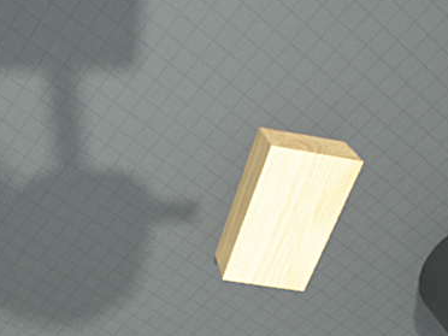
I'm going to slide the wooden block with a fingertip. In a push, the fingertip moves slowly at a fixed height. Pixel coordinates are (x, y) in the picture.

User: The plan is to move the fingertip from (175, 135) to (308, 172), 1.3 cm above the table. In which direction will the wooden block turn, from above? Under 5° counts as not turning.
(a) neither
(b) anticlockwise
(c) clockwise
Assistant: c

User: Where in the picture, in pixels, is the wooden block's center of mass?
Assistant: (282, 212)
